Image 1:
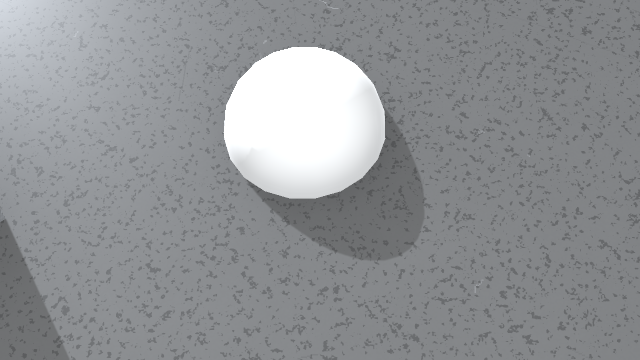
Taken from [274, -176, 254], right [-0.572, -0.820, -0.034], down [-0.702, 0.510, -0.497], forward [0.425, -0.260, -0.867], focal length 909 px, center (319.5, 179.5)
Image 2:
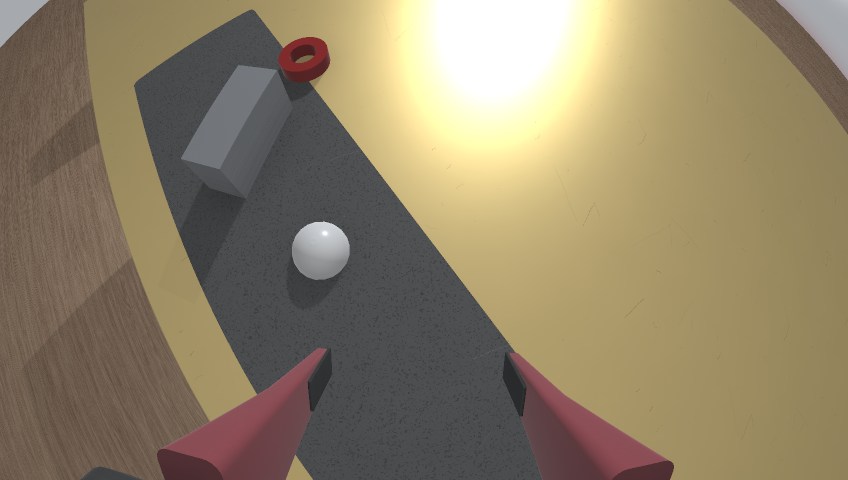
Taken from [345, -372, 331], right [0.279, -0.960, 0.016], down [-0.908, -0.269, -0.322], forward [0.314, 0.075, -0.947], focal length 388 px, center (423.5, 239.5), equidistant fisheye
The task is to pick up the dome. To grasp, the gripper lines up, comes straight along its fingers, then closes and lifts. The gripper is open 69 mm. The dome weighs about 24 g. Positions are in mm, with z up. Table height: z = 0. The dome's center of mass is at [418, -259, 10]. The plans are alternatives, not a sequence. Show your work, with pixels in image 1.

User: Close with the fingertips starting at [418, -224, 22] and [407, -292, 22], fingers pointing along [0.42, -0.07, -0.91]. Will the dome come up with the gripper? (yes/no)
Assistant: Open fingertips: [204, 145] and [406, 62]
Their height above the table: 22 mm
Way in: clear.
The fingers overlap it by 5 mm from their tips.
They meet a corner or a slope.
That's too steep for friction to hold.
Answer: no

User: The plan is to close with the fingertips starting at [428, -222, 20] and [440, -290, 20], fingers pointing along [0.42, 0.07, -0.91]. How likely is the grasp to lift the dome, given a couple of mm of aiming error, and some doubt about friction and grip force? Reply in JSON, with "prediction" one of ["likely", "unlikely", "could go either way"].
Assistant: Open fingertips: [183, 129] and [342, 5]
Their height above the table: 20 mm
Way in: clear.
The fingers overlap it by 9 mm from their tips.
They meet a corner or a slope.
That's too steep for friction to hold.
Answer: {"prediction": "unlikely"}

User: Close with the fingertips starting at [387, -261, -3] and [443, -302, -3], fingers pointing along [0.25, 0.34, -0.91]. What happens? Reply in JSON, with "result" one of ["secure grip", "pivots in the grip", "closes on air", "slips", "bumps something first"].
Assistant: Open fingertips: [364, 196] and [364, 28]
Their height above the table: -3 mm
Way in: a finger hits the table at [385, 21].
Answer: {"result": "bumps something first"}
